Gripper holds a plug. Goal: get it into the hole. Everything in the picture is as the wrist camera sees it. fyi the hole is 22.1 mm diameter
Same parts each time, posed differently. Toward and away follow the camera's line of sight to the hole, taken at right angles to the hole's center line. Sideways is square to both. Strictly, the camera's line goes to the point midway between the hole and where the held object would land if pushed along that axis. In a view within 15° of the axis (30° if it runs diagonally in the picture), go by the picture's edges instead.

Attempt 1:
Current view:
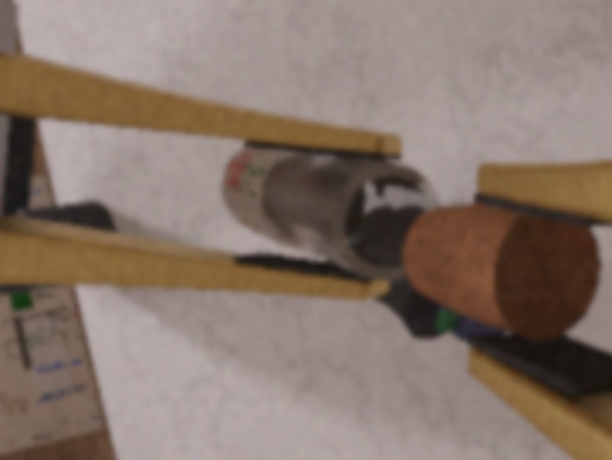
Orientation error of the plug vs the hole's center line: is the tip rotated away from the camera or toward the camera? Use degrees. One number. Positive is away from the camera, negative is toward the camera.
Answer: -8
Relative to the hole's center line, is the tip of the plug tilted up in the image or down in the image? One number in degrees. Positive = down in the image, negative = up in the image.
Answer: 4
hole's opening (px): (389, 222)

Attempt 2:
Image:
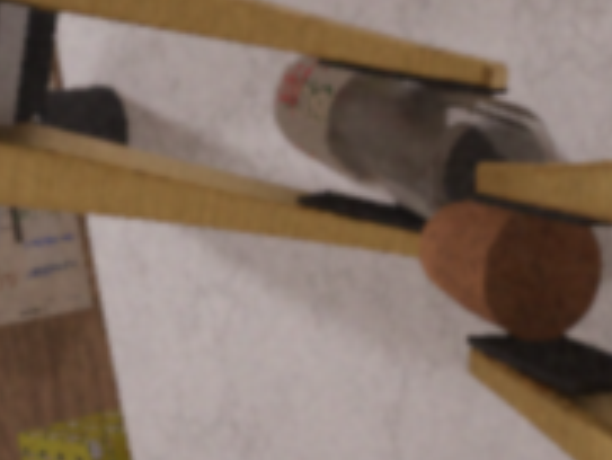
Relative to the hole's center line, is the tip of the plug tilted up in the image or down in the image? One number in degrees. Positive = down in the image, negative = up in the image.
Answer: 6
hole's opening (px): (496, 173)

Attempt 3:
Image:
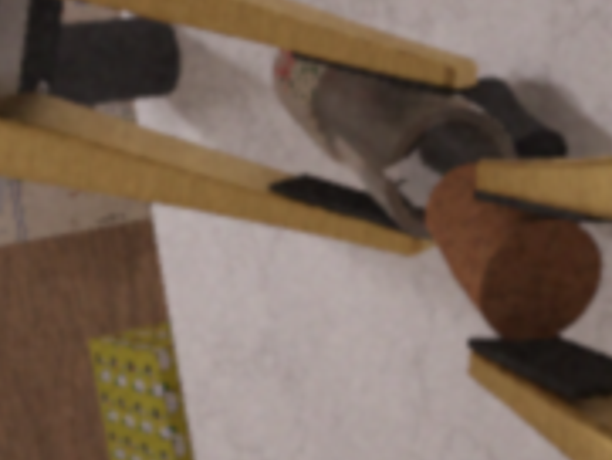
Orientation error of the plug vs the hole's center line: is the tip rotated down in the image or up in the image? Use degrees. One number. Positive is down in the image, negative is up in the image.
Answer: -5
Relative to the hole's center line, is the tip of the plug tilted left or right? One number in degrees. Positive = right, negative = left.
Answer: -2
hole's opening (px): (451, 175)

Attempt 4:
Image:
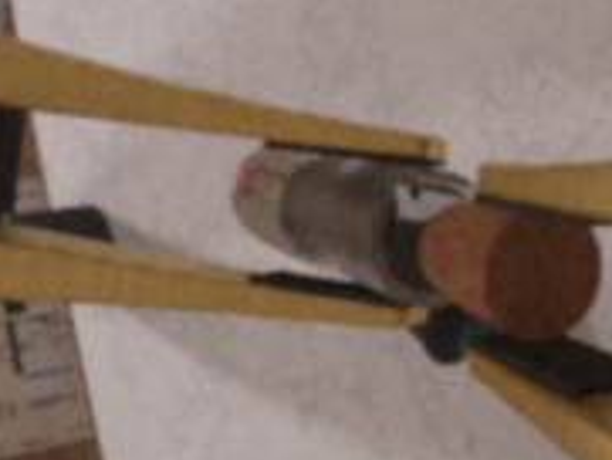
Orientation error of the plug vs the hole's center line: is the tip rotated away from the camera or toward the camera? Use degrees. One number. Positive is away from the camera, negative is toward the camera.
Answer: 0
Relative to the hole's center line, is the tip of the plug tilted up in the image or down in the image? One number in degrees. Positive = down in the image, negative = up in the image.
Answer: 0
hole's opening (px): (434, 239)

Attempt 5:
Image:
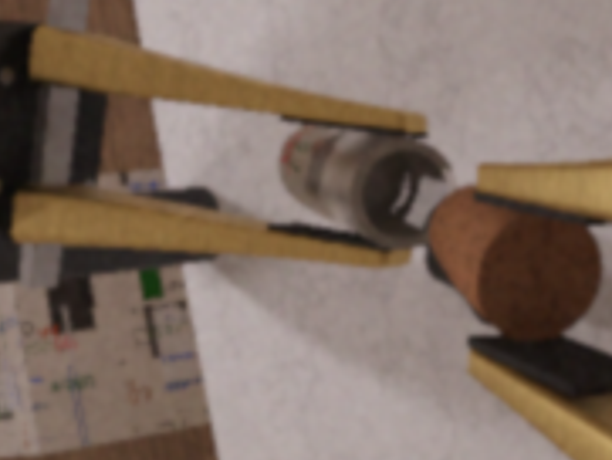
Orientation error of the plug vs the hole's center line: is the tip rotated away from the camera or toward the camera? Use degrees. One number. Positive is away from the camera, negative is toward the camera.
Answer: -5
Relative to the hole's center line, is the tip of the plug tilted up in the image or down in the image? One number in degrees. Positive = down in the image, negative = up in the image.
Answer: -6
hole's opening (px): (405, 194)

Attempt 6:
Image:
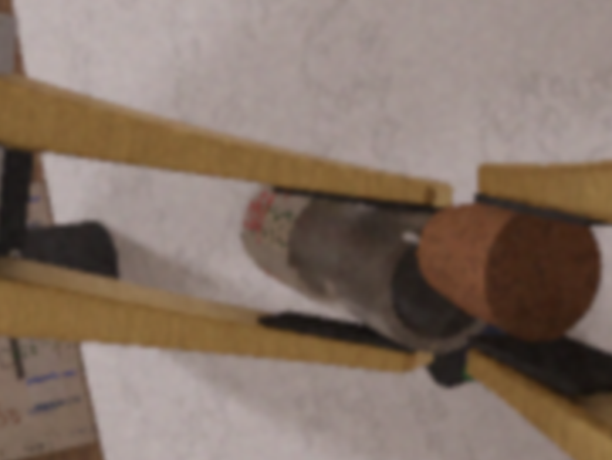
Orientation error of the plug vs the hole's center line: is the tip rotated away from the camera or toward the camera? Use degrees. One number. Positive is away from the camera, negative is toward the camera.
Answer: 0
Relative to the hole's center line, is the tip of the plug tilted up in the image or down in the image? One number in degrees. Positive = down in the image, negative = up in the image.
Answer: 1
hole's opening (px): (441, 286)

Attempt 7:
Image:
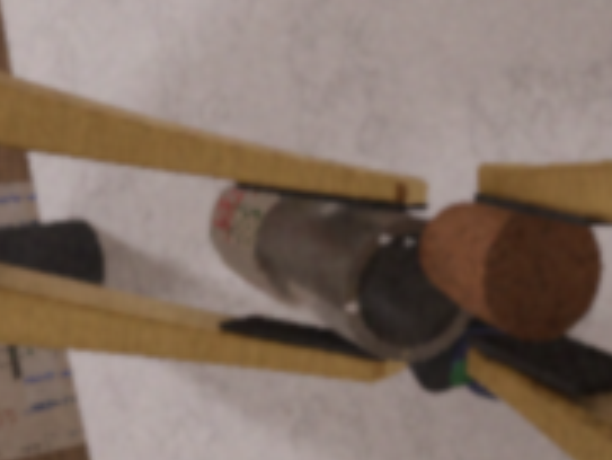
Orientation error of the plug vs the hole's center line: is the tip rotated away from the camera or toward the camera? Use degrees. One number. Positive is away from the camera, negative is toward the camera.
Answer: 0
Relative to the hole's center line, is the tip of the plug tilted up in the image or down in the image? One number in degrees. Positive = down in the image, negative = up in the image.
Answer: 0
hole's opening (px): (412, 290)

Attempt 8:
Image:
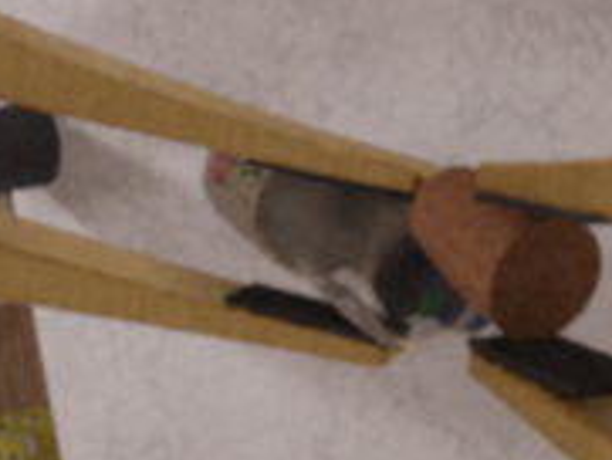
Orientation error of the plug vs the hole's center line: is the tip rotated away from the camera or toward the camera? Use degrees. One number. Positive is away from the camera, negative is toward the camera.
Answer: -7
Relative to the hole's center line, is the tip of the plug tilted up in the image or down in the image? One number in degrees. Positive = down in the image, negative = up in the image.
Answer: -6
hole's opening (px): (424, 285)
